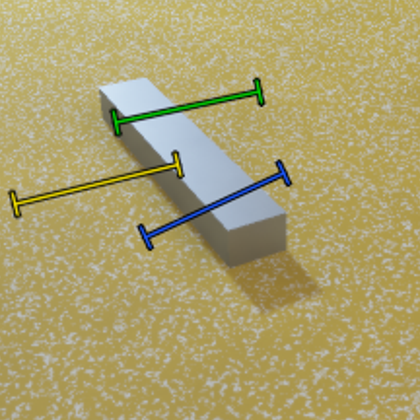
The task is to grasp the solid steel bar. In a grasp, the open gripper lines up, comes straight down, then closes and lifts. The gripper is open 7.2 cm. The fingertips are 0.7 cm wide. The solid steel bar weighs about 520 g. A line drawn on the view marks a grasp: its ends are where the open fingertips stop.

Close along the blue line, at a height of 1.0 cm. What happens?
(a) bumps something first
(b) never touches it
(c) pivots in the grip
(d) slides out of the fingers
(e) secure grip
c
